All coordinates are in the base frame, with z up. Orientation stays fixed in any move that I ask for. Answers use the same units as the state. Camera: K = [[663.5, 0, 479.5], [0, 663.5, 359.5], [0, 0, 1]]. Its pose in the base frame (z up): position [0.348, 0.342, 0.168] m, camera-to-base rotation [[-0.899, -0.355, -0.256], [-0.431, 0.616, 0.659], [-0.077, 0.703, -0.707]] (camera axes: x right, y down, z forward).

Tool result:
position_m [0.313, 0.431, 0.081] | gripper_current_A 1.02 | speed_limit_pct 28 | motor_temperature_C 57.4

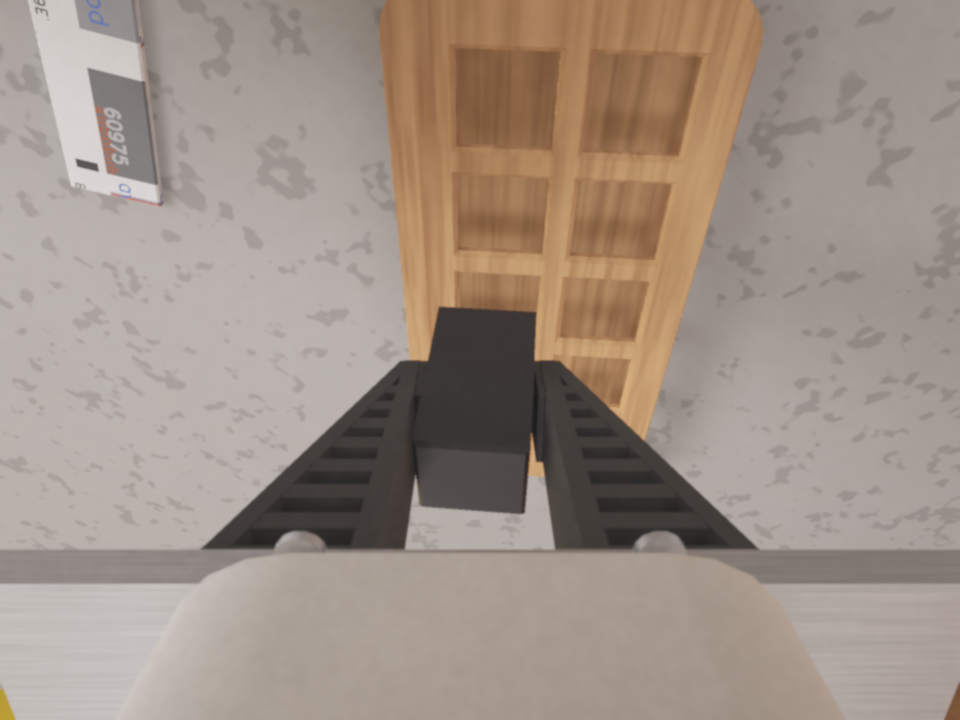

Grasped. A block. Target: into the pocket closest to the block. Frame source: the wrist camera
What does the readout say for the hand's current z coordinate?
0.081 m

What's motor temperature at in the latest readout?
57.4 C

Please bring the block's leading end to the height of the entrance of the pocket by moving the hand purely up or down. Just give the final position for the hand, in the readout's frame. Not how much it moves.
[0.313, 0.431, 0.030]
